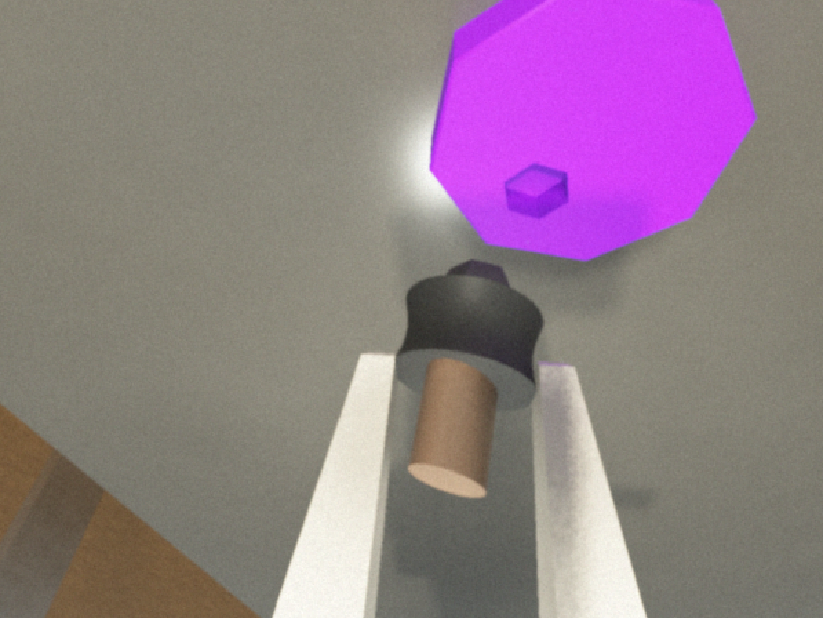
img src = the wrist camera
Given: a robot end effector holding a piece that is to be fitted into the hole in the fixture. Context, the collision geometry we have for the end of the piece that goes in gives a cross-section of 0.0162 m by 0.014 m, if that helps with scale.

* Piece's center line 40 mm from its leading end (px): (450,465)
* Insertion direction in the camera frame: [0.08, -0.68, 0.72]
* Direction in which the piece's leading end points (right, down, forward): [0.20, -0.85, 0.48]
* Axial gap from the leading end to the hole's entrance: 25.7 mm
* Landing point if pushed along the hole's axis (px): (477,203)

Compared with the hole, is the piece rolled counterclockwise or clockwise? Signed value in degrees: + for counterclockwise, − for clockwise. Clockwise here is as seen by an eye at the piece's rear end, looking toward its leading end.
6

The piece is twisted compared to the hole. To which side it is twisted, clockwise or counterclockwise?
Counterclockwise

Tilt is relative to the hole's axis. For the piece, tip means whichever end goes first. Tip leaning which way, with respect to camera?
Toward the camera.

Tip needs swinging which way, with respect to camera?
Away from the camera.

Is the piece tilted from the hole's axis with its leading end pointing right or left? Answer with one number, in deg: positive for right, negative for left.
10

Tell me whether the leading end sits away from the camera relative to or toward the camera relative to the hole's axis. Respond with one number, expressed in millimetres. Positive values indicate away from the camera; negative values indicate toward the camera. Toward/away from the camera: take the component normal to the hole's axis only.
1.2

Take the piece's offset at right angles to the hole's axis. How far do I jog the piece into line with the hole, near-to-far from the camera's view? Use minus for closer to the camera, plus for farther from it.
-1.2 mm
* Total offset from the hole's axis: 14.4 mm
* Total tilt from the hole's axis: 18 deg
